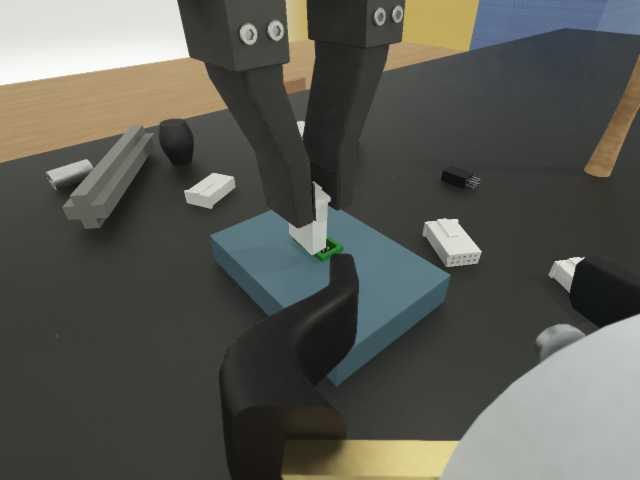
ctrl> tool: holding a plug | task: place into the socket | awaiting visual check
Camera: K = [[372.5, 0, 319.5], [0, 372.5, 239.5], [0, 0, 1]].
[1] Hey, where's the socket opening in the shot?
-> (317, 241)

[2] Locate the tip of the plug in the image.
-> (307, 240)

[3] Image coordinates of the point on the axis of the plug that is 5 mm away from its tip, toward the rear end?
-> (307, 232)

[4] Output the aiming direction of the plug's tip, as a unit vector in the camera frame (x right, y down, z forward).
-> [-0.02, 0.69, 0.73]

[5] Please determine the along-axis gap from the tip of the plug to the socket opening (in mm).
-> 5.4 mm

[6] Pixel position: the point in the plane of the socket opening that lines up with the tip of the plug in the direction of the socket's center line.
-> (307, 249)

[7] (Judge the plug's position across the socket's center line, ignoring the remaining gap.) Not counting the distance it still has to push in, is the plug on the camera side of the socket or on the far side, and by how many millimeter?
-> On the camera side, 6.4 mm.

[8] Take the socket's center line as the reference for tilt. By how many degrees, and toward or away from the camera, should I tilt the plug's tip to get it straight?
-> 9.9 degrees, toward the camera.

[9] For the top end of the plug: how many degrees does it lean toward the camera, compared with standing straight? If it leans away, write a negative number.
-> +9.9°
